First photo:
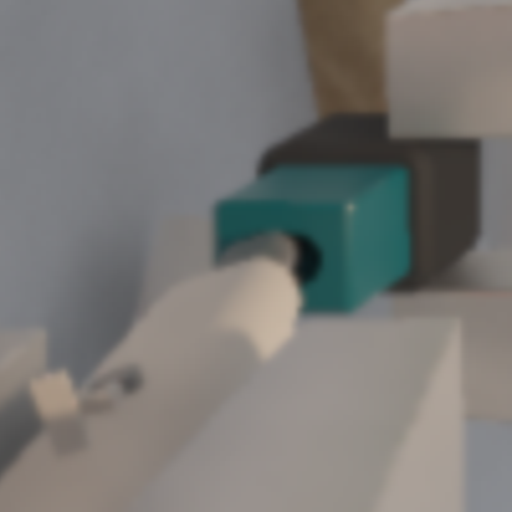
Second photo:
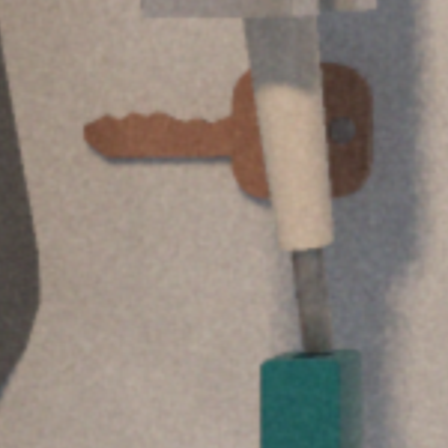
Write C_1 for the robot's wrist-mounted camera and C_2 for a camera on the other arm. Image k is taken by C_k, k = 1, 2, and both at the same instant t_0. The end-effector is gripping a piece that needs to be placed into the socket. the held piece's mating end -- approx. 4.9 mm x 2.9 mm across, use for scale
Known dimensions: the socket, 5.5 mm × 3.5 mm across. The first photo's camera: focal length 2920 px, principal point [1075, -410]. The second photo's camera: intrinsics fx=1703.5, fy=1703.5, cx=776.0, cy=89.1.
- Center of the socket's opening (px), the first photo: [281, 259]
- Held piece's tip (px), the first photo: [258, 259]
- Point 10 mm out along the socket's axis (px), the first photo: [221, 298]
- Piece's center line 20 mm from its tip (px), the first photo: [194, 364]
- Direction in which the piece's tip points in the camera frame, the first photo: [-0.09, -0.07, 0.99]
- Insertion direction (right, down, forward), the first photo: [0.09, -0.01, 1.00]
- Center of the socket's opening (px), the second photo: [312, 354]
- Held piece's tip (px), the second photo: [318, 345]
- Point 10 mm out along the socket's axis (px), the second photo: [313, 247]
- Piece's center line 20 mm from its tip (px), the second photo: [293, 137]
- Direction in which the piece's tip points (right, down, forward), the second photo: [0.08, 0.99, 0.14]
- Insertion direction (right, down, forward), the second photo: [0.01, 1.00, -0.05]
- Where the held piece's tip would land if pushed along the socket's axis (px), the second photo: [318, 353]
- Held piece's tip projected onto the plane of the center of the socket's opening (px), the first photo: [262, 256]

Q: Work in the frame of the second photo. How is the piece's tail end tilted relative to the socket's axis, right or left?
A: Left

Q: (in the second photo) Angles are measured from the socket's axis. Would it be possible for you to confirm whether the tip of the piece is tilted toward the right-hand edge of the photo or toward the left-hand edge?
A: It is tilted toward the right-hand edge.

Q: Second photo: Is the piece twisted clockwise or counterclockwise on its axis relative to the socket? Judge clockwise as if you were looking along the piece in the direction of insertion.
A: Counterclockwise

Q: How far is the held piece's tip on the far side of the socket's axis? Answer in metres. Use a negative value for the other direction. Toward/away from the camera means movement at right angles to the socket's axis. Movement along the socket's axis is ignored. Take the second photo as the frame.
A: 0.0011

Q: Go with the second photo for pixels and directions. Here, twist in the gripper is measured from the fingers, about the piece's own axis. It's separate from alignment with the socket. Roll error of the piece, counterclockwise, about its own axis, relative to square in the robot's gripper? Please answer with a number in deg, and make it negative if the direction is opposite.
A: 17

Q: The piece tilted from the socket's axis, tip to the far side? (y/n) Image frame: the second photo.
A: Yes

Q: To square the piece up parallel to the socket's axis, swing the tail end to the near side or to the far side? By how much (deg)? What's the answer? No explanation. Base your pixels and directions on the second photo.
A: 9° to the far side
